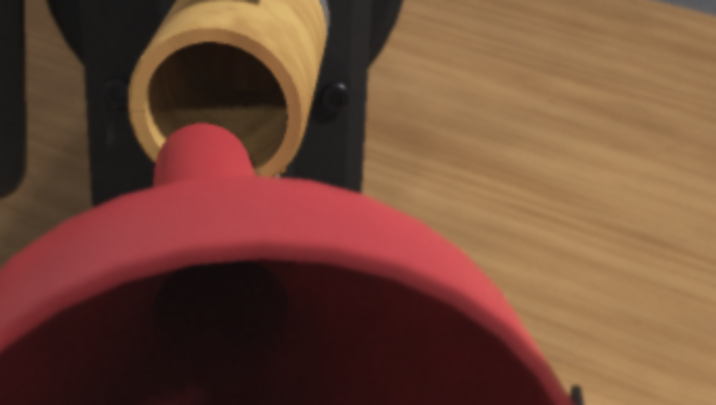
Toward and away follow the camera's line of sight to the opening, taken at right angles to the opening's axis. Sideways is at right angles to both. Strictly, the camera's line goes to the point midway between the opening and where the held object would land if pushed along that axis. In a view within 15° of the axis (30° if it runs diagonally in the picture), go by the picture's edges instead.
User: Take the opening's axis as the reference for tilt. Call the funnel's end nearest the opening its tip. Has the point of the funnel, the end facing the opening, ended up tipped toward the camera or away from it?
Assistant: Away from it
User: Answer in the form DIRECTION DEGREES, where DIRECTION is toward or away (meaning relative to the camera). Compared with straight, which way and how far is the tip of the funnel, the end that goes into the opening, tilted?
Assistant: away 10.7
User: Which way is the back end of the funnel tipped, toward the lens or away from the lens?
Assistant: Toward the lens
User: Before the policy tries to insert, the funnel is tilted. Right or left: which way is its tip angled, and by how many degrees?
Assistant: Left, 8.5 degrees
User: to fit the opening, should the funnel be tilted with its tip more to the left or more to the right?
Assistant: right
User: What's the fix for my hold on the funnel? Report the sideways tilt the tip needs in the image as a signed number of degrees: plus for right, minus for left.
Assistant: 8.5°
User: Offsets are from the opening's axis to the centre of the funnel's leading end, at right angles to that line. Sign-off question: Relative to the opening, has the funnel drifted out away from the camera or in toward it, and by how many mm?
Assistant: Out away from the camera, 5.9 mm
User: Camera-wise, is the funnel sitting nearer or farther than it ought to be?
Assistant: farther
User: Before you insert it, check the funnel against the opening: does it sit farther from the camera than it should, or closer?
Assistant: Farther
